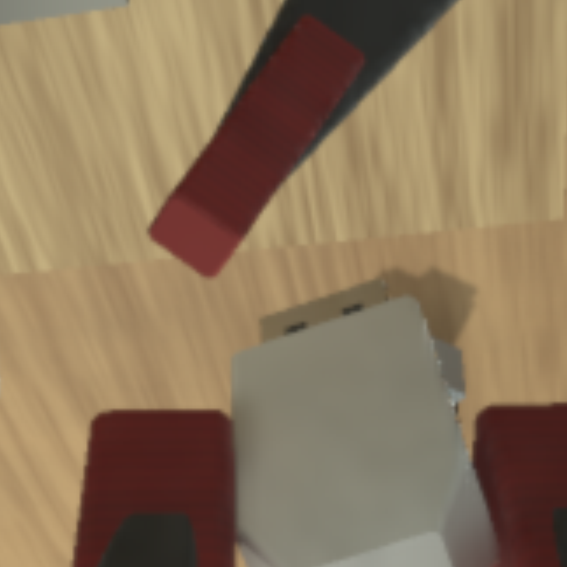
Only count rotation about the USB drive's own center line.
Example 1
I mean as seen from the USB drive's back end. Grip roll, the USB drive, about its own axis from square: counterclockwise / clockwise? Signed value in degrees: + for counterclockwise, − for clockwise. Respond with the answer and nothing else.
+19
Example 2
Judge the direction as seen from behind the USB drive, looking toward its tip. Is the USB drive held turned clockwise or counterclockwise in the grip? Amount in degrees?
Counterclockwise, 19 degrees
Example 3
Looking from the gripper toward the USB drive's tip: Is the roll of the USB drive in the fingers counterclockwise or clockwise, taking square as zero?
Counterclockwise
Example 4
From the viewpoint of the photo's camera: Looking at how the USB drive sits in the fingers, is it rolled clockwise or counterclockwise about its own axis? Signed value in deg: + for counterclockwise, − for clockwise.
+19
